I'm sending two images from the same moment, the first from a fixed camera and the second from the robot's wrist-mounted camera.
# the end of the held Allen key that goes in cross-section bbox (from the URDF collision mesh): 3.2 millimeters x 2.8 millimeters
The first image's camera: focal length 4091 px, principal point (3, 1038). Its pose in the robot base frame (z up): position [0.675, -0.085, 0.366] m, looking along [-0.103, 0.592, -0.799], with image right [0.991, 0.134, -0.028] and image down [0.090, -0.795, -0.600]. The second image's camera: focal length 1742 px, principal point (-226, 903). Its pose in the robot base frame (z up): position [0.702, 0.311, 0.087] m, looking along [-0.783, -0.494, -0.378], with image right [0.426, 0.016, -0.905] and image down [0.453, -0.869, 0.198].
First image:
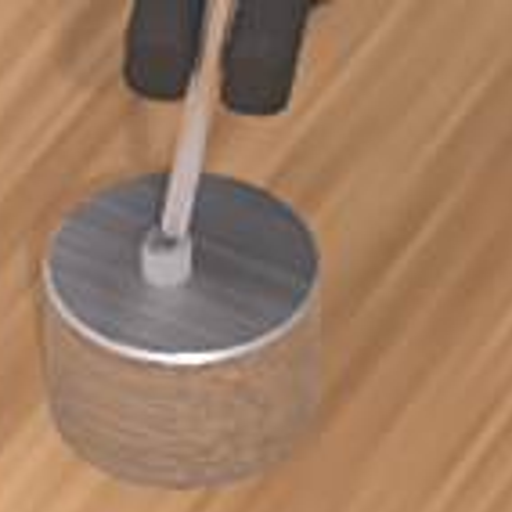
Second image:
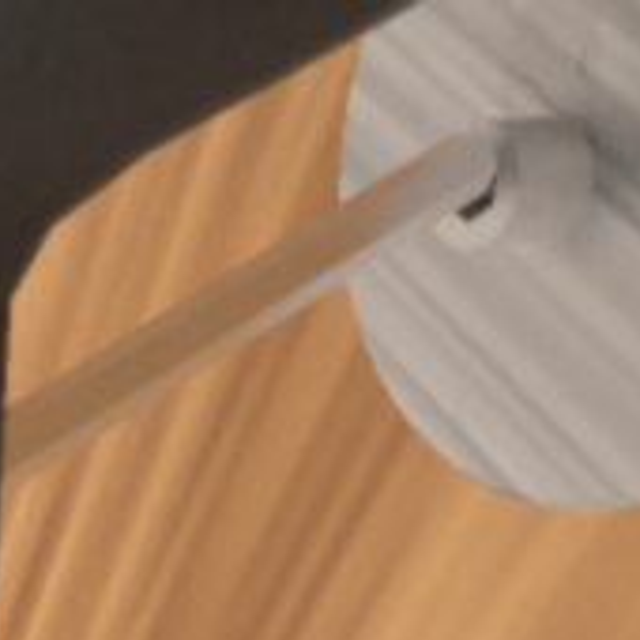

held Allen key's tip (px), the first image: (174, 227)
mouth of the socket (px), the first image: (166, 240)
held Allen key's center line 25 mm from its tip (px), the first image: (194, 130)
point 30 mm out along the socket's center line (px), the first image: (167, 50)
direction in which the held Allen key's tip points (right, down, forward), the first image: [-0.06, 0.27, 0.96]
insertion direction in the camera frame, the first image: [0.03, 0.60, 0.80]
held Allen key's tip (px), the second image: (473, 160)
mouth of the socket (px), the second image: (471, 185)
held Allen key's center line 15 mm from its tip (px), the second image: (252, 297)
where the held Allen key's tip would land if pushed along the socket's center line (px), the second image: (489, 159)
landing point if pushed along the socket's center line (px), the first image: (173, 234)
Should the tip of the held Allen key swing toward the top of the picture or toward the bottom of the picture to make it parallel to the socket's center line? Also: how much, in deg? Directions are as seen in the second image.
21 deg down
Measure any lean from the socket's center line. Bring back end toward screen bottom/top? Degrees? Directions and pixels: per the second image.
Toward screen top, 21°
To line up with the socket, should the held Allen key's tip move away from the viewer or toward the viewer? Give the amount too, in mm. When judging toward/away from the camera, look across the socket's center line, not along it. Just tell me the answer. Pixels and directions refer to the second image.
1 mm away
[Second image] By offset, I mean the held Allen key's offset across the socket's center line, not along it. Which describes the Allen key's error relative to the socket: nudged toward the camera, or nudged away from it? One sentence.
It's nudged toward the camera.
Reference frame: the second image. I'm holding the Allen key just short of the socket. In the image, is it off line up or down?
up
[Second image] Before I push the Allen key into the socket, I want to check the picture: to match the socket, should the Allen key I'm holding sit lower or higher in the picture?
lower
